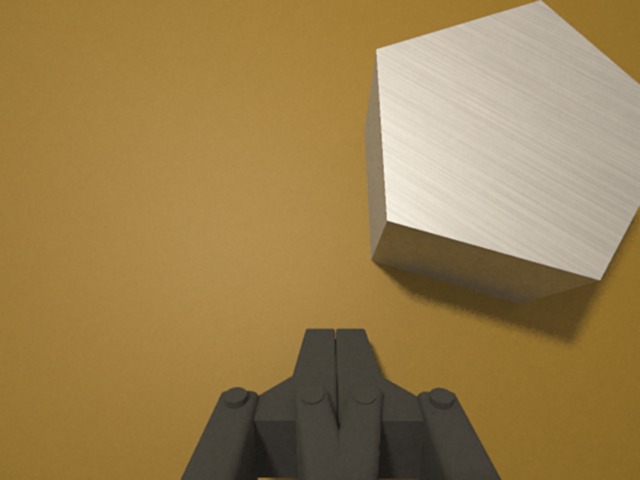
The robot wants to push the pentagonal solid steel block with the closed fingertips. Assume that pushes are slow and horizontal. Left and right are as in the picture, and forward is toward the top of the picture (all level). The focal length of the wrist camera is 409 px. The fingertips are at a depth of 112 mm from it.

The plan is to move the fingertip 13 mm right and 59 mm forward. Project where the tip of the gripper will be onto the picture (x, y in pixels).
(375, 157)

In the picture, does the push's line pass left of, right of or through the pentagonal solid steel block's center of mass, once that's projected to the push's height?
Left of it

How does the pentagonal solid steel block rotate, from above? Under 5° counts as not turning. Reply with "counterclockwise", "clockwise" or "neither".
clockwise
